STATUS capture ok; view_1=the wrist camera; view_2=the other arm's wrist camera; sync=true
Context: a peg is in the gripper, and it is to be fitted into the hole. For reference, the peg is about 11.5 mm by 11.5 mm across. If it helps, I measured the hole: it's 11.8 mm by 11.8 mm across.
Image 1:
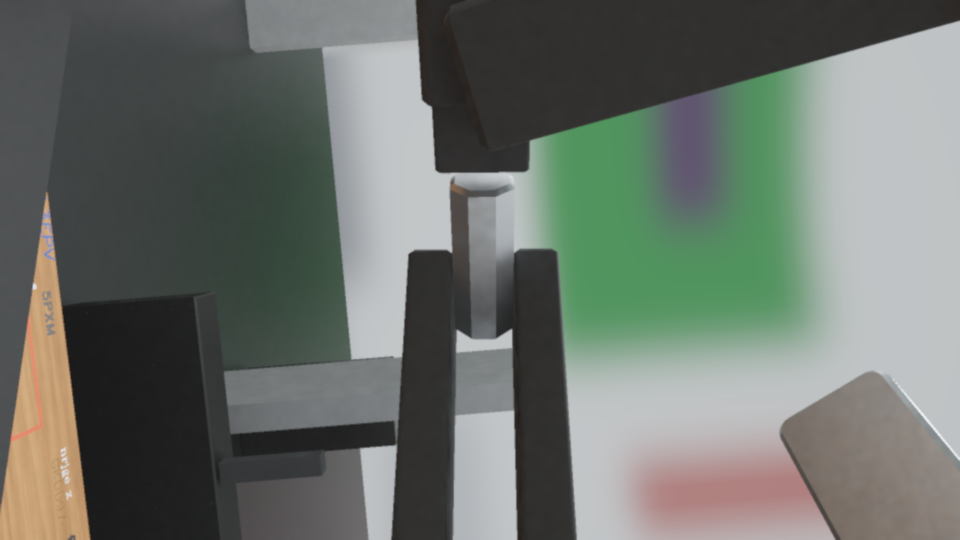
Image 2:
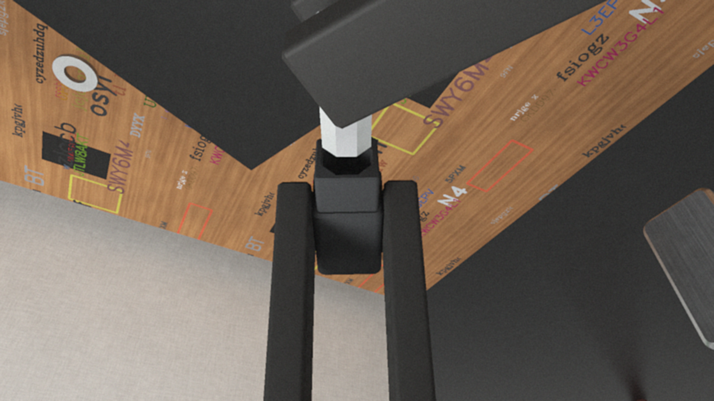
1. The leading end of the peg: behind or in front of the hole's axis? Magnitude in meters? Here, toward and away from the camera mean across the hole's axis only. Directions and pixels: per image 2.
0.000 m
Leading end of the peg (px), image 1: x=482, y=178
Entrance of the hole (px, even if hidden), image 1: x=482, y=156
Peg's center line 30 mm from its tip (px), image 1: x=484, y=316
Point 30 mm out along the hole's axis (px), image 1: x=484, y=298
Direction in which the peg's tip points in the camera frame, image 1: [-0.01, -0.85, -0.52]
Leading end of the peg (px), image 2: x=346, y=143
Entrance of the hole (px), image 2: x=346, y=157
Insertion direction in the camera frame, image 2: [0.00, 0.69, 0.72]
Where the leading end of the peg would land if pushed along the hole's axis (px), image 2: x=347, y=156
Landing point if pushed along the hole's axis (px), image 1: x=481, y=156
